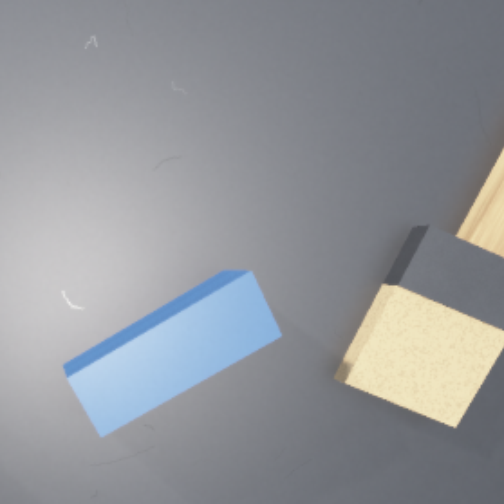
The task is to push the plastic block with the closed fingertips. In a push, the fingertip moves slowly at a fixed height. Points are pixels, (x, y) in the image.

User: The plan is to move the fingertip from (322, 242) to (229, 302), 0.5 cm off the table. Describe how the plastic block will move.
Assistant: It slides along with almost no turn.
